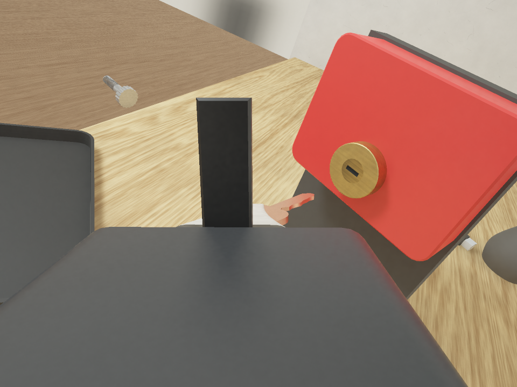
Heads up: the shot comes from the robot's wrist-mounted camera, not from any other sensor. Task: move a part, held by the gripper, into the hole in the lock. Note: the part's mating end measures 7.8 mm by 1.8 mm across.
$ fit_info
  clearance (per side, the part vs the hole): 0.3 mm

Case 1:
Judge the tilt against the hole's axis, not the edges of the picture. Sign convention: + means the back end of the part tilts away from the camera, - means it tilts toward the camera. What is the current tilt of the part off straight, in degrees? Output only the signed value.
-3.4
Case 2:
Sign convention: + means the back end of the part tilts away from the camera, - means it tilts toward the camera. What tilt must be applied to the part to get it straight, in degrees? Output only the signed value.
+3.4
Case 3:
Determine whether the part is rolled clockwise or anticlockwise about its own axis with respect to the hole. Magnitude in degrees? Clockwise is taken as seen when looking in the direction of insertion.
26.8 deg anticlockwise
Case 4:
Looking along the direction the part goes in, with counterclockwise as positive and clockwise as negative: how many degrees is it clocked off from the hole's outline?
26.8°
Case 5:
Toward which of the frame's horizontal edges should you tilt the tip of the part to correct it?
Toward the bottom edge
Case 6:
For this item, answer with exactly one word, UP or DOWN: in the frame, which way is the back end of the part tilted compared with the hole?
DOWN
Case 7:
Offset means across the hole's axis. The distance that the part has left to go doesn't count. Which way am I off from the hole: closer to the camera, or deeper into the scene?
Deeper into the scene.
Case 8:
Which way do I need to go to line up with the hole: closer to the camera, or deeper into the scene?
Closer to the camera.
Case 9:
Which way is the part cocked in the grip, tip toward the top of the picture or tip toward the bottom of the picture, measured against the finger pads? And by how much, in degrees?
1.8 deg up
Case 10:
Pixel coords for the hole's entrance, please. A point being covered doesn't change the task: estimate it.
[352, 171]
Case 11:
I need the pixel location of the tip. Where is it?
[312, 195]
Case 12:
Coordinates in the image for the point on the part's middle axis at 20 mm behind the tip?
[287, 205]
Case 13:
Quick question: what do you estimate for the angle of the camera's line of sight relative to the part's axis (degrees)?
38.1
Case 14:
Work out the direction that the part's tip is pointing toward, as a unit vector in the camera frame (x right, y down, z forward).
[0.68, -0.23, 0.69]
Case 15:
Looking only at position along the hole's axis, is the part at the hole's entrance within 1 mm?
No
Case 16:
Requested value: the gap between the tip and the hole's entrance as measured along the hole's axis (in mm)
33.3
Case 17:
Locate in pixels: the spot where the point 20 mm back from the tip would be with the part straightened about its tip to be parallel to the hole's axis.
[284, 203]
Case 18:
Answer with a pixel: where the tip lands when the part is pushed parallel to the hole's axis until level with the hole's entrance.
[350, 184]
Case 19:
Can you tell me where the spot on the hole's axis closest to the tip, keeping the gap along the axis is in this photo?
[314, 180]
